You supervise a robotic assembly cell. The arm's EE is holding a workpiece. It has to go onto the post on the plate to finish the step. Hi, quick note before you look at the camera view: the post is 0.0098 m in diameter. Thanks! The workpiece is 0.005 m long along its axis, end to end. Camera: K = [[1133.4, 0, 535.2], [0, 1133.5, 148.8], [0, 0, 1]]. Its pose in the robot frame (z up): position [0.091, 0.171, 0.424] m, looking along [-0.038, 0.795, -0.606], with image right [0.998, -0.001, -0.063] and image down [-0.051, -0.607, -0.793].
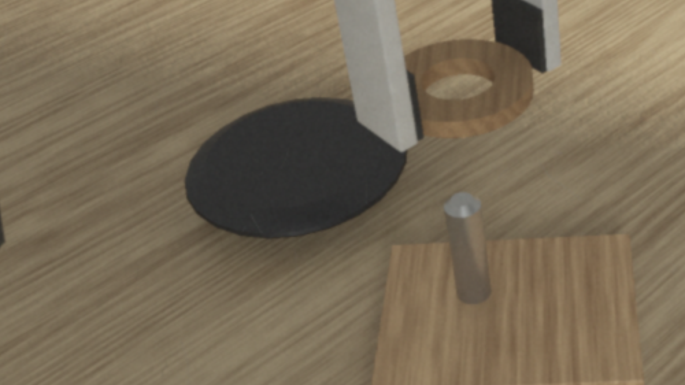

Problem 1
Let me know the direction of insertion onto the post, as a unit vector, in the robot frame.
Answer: [0.00, 0.00, -1.00]
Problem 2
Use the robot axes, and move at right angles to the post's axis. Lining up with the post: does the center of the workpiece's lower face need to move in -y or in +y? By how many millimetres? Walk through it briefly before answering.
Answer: Move right ≈ -3.0 mm, along [0.99, 0.13, 0.00]
Move away from the camera ≈ 4.2 mm, along [-0.13, 0.99, 0.00]
y: -3.0 × 0.13 + 4.2 × 0.99 = 3.8 mm
So: +y, 3.8 mm
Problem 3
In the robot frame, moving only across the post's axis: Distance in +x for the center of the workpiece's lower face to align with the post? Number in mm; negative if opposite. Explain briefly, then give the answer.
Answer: Move right ≈ -3.0 mm, along [0.99, 0.13, 0.00]
Move away from the camera ≈ 4.2 mm, along [-0.13, 0.99, 0.00]
x: -3.0 × 0.99 + 4.2 × -0.13 = -3.5 mm
So: -3.5
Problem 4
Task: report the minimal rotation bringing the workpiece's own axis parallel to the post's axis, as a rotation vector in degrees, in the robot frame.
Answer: [0, 0, 0]
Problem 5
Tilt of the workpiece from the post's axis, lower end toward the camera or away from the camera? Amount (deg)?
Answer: 0°
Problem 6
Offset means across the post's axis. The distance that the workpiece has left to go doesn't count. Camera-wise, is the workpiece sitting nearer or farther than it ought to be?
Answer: nearer
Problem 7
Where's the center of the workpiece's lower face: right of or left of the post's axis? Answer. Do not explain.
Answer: Right
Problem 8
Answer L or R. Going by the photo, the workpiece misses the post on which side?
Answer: R
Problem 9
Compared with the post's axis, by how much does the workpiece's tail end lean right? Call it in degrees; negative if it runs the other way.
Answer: 0
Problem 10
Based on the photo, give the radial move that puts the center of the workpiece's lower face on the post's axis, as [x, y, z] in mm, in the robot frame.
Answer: [-3.5, 3.8, 0.0]
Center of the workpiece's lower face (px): (459,94)
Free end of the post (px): (461,199)
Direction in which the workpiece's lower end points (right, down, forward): [0.06, 0.80, 0.60]
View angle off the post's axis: 51°
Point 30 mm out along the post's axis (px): (449,105)
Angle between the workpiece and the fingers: 1°
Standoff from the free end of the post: 35.6 mm
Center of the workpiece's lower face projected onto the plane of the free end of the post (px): (474,208)
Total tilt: 1°
